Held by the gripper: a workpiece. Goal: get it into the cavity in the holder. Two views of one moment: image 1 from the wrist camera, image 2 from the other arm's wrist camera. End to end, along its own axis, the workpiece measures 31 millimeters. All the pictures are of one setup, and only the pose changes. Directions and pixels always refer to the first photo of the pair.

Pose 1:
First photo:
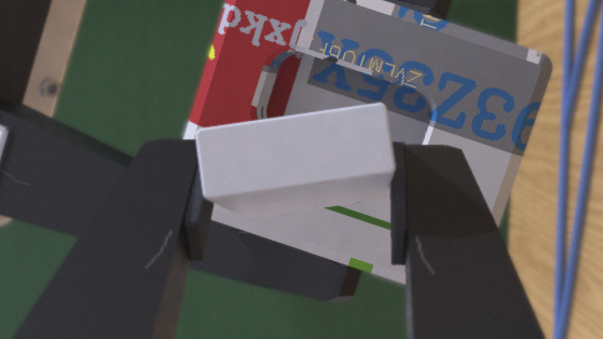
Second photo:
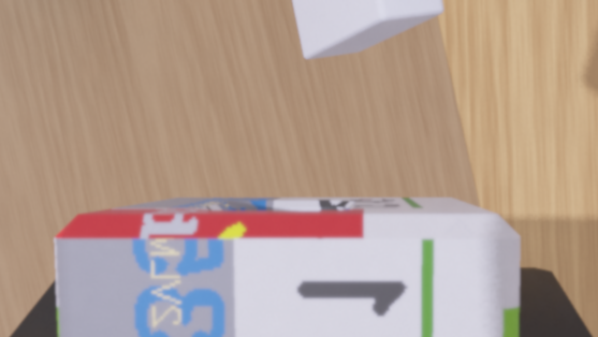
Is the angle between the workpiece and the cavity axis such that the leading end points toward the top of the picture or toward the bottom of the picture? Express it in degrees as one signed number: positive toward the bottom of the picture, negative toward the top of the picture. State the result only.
11
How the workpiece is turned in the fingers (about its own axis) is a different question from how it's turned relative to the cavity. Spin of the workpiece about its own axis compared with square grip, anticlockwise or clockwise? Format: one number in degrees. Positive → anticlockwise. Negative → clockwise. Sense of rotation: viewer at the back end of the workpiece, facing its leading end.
10
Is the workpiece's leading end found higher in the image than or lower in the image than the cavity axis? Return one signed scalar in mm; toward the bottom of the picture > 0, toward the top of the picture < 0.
8.4
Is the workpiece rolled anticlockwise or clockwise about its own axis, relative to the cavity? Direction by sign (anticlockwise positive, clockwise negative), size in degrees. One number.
27
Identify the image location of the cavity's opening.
(342, 113)
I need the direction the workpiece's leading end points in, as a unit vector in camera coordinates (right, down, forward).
[-0.02, 0.10, 1.00]
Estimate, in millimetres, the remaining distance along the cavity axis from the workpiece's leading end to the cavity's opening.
16.7 mm

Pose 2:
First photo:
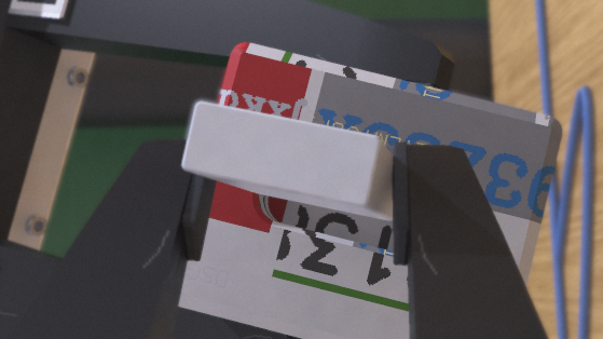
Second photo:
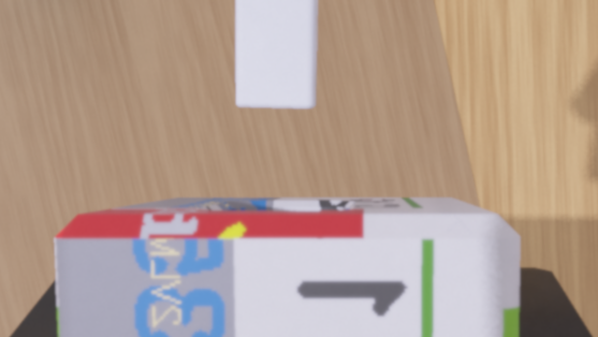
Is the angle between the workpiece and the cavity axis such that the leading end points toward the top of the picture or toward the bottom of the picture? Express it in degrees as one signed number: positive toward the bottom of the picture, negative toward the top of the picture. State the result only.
0
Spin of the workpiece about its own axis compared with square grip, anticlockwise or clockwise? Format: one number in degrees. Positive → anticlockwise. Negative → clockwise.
-11
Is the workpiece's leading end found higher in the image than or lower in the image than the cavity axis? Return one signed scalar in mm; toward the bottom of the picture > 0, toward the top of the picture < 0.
-0.6
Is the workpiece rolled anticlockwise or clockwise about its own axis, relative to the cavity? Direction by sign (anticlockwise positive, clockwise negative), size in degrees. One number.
2
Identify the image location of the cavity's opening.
(349, 191)
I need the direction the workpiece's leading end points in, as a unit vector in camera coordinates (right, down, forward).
[0.10, 0.08, 0.99]
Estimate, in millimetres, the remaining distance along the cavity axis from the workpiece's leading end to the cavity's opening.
9.7 mm

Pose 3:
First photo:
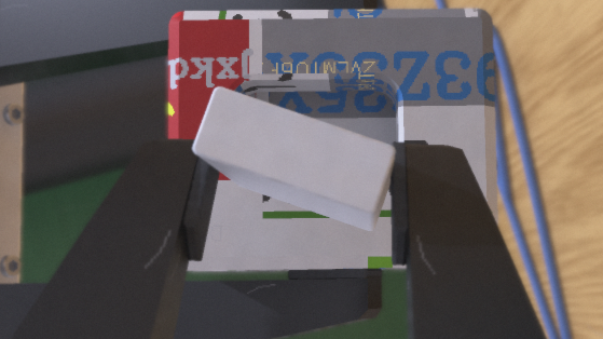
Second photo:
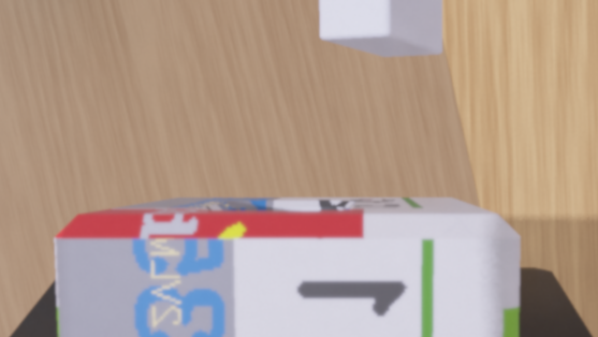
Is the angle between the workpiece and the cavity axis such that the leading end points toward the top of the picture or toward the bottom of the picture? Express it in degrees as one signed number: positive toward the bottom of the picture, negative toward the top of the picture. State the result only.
0
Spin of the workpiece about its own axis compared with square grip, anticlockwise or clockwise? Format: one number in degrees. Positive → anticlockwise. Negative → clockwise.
-18
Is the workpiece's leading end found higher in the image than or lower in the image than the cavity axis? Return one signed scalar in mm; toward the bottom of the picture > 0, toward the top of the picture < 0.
10.4
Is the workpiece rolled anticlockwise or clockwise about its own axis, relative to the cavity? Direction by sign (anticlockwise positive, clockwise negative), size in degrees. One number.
-20
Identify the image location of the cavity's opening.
(313, 122)
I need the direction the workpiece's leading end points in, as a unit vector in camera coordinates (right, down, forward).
[0.00, 0.11, 0.99]
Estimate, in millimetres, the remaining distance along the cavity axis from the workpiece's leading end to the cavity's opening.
15.8 mm
